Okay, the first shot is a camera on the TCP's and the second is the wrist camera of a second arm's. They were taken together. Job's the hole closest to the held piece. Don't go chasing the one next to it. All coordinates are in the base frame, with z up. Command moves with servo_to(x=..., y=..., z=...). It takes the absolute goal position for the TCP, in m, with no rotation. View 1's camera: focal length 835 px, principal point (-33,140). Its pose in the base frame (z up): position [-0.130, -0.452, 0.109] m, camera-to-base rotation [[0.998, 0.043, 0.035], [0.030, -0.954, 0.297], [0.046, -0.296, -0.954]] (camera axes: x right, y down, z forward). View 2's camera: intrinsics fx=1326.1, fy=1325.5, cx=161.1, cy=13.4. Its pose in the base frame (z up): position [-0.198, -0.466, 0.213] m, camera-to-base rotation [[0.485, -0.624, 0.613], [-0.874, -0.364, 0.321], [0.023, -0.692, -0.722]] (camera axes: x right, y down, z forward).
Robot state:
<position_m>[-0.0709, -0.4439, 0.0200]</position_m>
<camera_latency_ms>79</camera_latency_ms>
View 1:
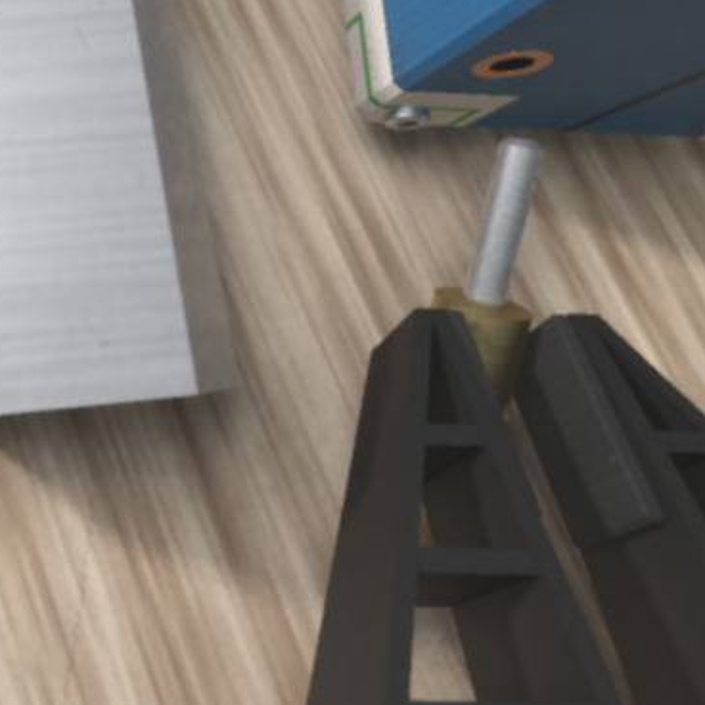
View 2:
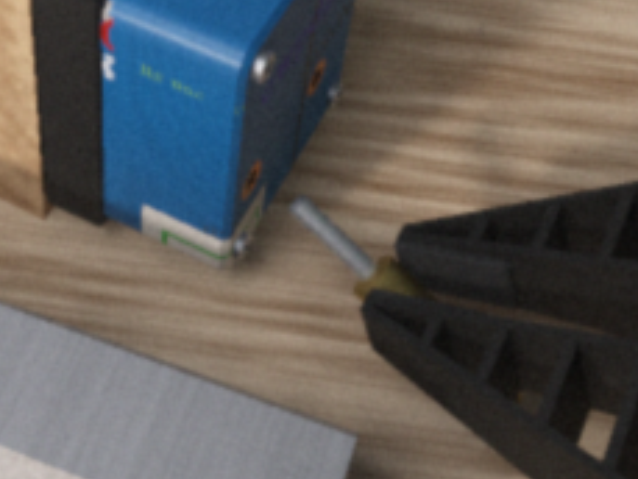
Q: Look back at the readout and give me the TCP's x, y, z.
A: [-0.0709, -0.4439, 0.0200]

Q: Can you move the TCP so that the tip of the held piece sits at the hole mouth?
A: servo_to(x=-0.0705, y=-0.4353, z=0.0197)
